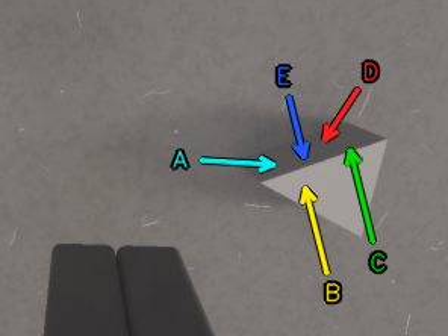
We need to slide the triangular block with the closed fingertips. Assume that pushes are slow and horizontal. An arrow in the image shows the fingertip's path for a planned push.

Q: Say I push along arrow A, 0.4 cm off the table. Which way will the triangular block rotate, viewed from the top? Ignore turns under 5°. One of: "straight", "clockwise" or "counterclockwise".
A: straight
